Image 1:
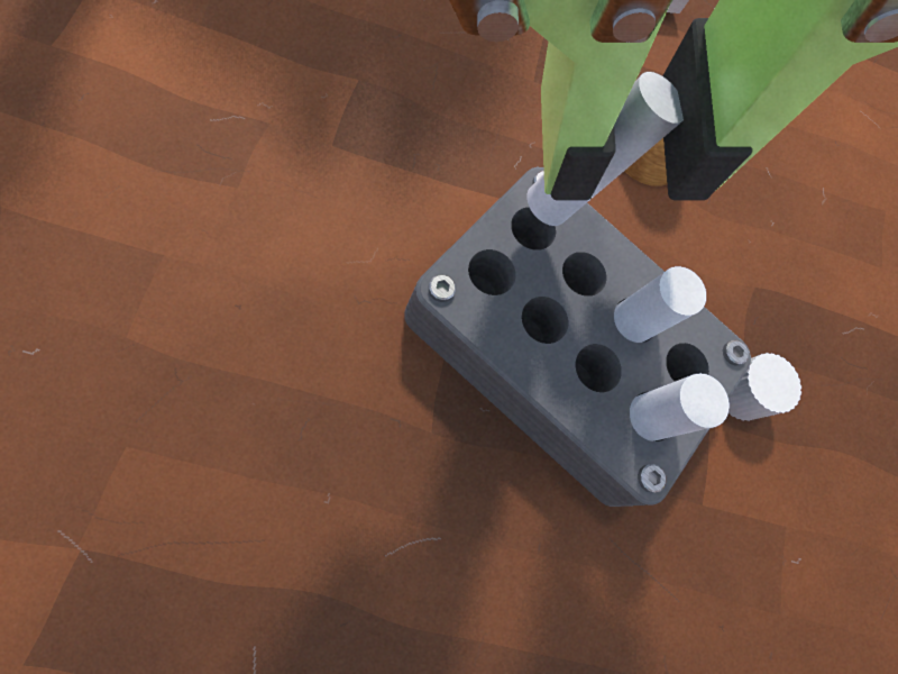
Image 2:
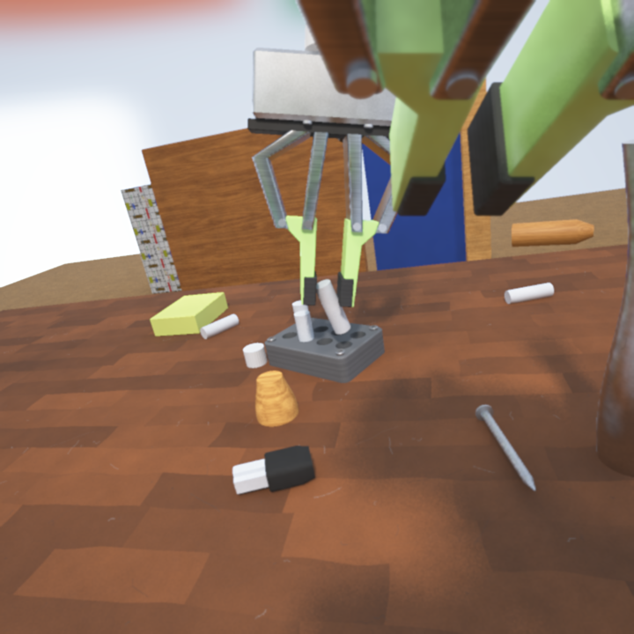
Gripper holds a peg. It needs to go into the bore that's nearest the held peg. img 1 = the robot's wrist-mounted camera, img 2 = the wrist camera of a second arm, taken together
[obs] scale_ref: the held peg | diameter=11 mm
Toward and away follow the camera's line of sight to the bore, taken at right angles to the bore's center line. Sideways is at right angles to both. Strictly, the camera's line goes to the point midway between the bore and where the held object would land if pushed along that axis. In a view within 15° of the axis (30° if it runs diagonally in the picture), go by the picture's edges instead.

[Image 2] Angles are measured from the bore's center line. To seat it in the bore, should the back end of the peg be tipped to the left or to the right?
right
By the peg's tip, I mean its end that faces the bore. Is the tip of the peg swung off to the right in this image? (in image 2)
Yes.
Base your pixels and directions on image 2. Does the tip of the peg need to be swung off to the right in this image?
No.
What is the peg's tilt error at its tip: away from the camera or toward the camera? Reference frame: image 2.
The tip is off by 6° away from the camera.
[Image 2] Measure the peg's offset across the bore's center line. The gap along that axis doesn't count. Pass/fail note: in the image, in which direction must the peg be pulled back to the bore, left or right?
Left
